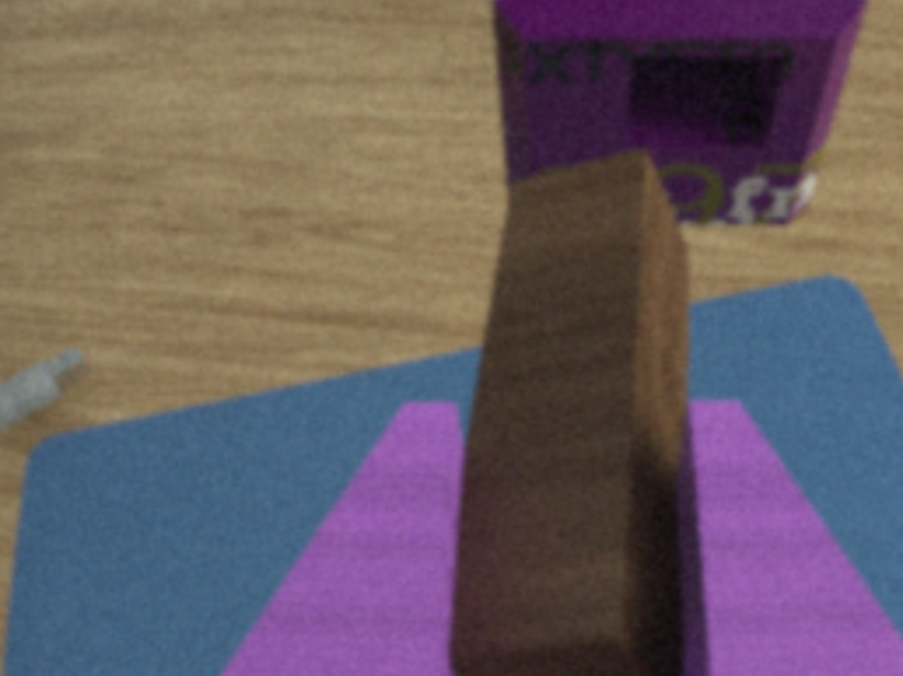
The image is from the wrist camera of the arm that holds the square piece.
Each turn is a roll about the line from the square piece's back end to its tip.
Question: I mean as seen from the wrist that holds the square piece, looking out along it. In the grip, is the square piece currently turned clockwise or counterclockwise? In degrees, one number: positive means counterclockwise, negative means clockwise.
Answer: 21
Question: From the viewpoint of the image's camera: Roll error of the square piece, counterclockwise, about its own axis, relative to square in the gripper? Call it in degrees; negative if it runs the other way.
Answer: 21
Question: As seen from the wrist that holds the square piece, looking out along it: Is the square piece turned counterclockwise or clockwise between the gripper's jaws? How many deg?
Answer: Counterclockwise, 21°
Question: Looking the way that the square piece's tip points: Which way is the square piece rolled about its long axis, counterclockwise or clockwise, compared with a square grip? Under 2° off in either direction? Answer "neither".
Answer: Counterclockwise
